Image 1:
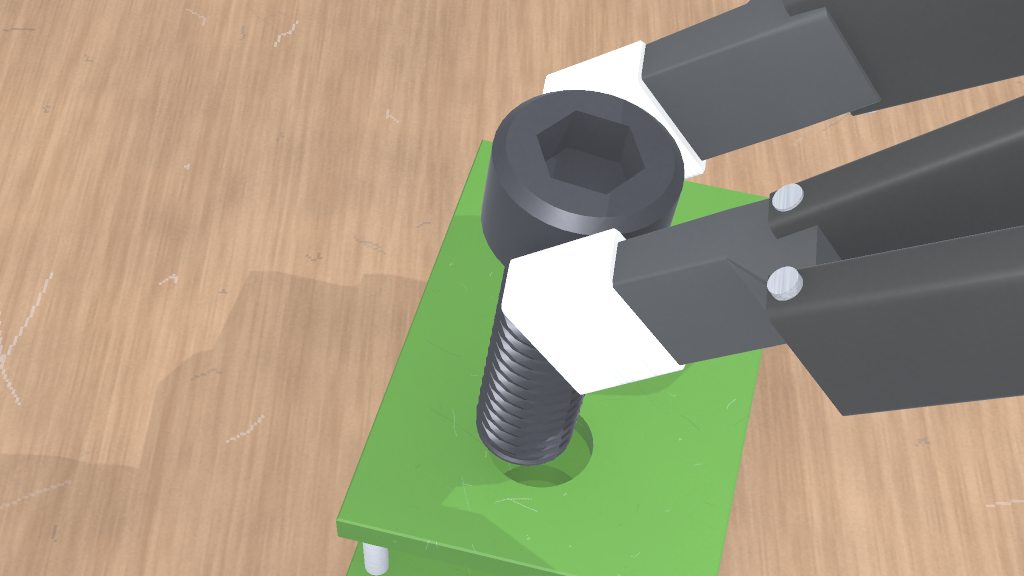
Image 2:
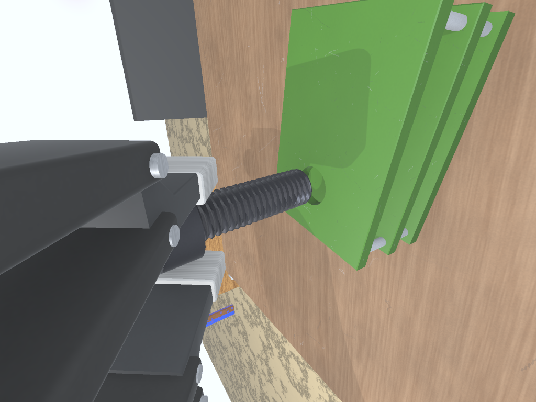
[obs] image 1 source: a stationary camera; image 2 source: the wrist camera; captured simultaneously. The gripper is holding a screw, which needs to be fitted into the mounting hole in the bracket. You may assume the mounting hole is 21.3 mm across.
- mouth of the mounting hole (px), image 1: (540, 442)
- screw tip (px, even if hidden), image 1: (523, 425)
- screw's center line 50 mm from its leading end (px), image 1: (561, 270)
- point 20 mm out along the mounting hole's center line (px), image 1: (544, 383)
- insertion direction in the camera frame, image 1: [-0.02, 0.64, 0.77]
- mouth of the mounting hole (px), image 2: (311, 186)
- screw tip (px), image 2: (299, 186)
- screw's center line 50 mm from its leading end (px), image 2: (216, 212)
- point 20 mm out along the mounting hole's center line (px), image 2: (281, 193)
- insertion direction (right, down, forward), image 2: [0.85, -0.21, 0.49]
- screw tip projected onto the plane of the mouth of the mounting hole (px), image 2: (307, 184)
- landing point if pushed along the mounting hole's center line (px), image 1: (523, 441)
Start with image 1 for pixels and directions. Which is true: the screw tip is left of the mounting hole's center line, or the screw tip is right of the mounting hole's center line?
left
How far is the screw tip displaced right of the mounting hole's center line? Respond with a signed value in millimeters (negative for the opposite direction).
-3.5
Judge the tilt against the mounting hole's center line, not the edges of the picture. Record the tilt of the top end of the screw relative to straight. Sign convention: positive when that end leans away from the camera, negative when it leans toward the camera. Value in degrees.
-2°
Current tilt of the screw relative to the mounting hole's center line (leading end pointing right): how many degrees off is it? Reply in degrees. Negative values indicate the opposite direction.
-6
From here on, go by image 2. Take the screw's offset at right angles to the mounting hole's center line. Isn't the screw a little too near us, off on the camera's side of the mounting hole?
No
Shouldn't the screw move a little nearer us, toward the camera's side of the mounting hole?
Yes
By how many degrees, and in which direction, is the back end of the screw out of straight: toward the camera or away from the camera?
5°, toward the camera
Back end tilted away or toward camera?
toward
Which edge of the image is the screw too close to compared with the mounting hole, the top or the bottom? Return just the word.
top
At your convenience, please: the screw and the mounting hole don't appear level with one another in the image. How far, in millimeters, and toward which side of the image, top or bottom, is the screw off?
Toward the top, 1.2 mm
